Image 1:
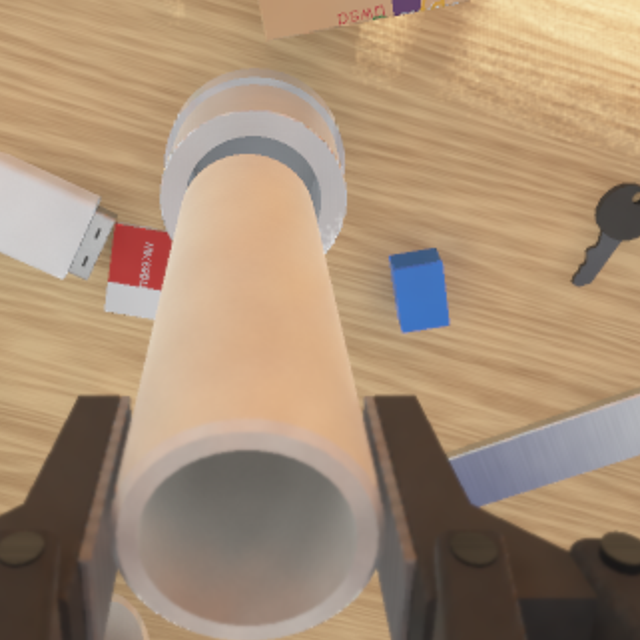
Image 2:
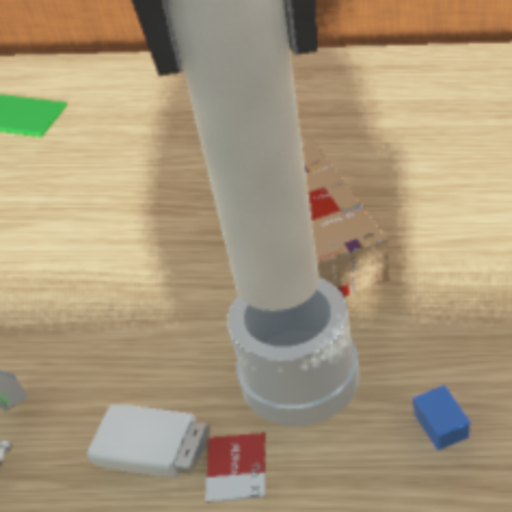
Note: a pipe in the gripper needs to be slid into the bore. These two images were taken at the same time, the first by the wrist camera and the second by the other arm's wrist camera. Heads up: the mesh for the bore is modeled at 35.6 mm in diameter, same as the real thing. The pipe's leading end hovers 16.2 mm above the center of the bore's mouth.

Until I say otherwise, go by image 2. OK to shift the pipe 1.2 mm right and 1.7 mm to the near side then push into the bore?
No. Swing the pipe's rear end 2° to the near side, pivoting on its tip. Then make that move, and push it straight in.
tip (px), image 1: (247, 219)
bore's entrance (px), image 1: (253, 202)
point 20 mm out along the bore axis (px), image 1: (251, 232)
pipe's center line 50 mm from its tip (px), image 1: (247, 311)
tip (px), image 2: (277, 281)
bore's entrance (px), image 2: (287, 314)
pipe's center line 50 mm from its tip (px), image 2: (256, 166)
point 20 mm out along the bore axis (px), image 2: (279, 276)
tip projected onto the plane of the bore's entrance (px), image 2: (283, 311)
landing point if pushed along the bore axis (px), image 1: (248, 195)
